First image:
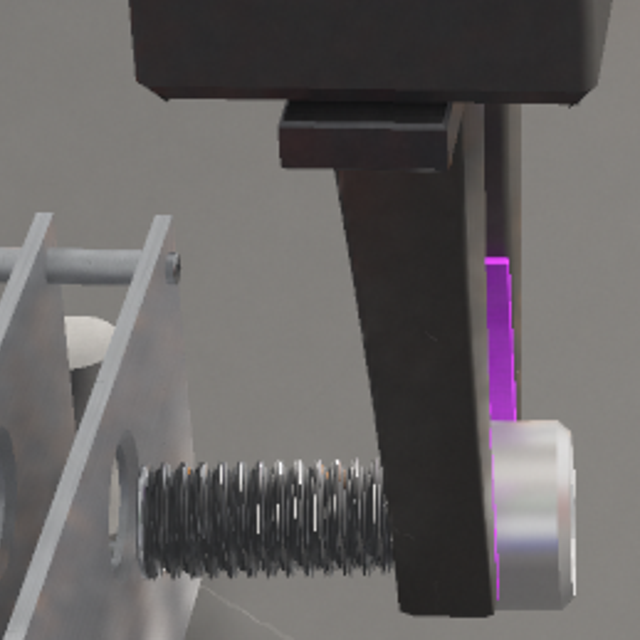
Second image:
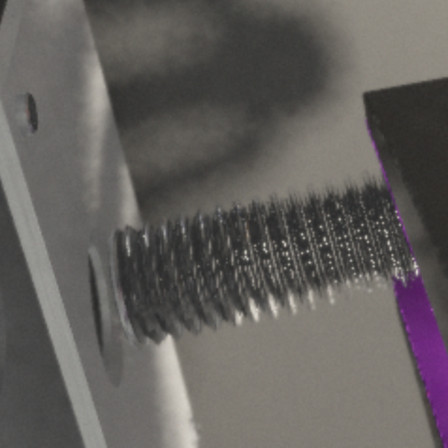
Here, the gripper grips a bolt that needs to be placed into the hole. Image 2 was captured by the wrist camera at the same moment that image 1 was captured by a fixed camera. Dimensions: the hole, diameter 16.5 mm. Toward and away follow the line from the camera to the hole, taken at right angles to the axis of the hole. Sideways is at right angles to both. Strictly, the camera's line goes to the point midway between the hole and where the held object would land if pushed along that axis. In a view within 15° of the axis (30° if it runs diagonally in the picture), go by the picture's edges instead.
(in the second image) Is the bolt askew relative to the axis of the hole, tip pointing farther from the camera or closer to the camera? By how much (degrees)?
Farther, 3.0°

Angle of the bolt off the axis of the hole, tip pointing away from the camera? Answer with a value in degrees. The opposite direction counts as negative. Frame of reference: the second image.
3.0

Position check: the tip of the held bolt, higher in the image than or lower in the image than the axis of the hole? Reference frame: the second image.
Higher

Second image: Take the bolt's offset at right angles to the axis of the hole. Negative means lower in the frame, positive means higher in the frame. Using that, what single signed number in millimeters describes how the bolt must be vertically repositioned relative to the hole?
-1.5 mm

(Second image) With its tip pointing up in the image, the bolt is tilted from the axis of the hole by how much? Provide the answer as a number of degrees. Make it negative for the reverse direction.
-3.1

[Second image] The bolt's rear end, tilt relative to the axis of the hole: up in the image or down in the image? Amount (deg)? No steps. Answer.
Up, 3.1°

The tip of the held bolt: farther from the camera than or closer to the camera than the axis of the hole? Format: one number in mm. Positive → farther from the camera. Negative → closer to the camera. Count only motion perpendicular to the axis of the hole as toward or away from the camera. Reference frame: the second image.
1.6

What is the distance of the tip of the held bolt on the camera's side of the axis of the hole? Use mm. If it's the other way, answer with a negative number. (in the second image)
-1.6
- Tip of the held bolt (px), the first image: (142, 521)
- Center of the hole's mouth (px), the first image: (124, 507)
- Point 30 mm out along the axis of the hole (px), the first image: (348, 514)
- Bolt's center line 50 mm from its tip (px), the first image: (519, 515)
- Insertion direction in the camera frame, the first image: [-0.99, -0.01, 0.15]
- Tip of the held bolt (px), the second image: (123, 288)
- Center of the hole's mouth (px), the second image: (106, 302)
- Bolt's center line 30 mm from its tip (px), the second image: (340, 237)
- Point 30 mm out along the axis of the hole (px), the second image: (329, 265)
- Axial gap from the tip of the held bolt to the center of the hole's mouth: 2.2 mm
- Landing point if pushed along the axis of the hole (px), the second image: (107, 290)
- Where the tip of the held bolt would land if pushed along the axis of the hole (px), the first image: (126, 520)
